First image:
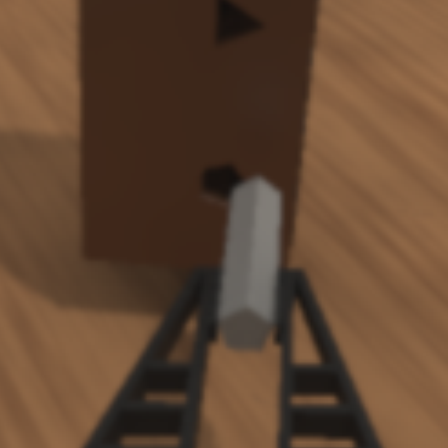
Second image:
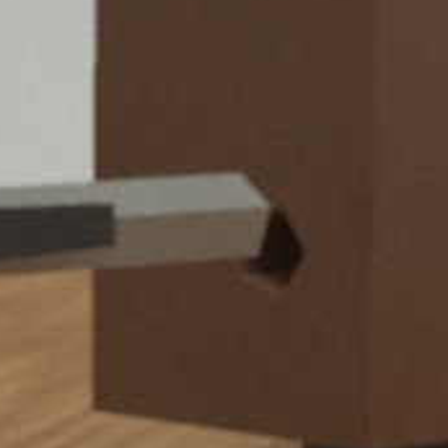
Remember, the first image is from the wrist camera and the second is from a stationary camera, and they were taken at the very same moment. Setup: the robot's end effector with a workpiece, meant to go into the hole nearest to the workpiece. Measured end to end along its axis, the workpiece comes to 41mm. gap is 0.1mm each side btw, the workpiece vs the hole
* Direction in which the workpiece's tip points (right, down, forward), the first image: [-0.04, -0.55, 0.83]
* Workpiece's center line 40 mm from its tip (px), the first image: x=246, y=326

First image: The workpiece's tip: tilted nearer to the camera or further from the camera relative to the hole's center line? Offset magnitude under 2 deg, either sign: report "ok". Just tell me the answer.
ok
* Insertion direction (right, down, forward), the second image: [0.72, -0.03, 0.70]
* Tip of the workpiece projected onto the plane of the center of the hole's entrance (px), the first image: x=259, y=166

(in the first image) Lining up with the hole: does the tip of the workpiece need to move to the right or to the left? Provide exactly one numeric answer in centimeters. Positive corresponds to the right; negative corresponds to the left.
-0.7

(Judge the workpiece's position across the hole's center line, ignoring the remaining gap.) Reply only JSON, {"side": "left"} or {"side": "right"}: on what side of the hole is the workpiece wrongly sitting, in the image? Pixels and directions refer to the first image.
{"side": "right"}

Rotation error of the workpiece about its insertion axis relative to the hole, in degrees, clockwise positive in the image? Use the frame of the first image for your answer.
-18
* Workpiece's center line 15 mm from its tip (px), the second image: x=138, y=224

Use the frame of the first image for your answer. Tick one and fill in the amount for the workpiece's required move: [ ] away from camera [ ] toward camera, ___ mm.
Away from camera, 5 mm

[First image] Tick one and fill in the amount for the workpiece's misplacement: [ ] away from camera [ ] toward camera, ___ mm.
Toward camera, 5 mm
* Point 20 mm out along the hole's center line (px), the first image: x=215, y=238
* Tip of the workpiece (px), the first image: x=256, y=198
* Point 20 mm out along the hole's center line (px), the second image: x=141, y=262
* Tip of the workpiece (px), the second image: x=239, y=217
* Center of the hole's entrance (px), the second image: x=270, y=250

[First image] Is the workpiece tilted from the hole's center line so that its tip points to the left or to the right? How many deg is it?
0 deg
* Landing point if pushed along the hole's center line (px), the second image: x=317, y=211
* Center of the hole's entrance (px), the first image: x=222, y=184

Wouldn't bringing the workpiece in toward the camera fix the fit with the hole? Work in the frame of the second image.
No

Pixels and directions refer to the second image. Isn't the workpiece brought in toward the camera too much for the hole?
Yes
